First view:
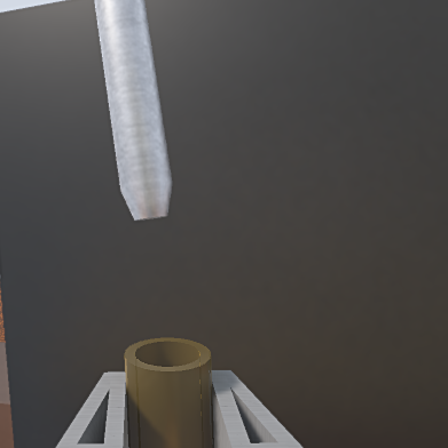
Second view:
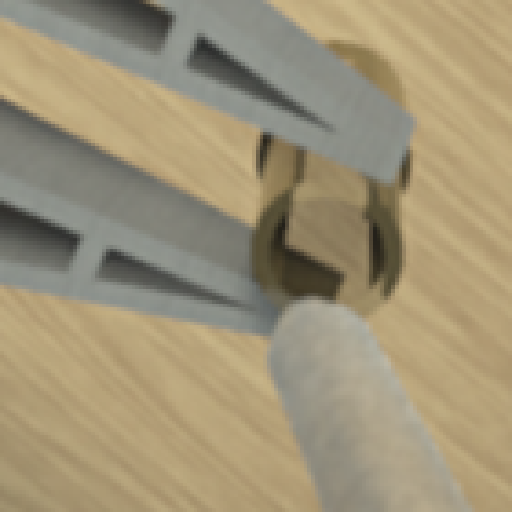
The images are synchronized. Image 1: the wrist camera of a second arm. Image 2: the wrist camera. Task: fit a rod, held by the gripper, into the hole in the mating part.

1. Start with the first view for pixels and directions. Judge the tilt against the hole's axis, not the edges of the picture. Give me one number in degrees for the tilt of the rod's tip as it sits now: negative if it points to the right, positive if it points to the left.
-6°

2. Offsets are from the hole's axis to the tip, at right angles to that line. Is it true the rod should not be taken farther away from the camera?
No

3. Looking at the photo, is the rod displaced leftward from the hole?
Yes

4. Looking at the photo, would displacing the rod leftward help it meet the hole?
No

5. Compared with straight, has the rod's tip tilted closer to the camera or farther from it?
Closer to the camera.
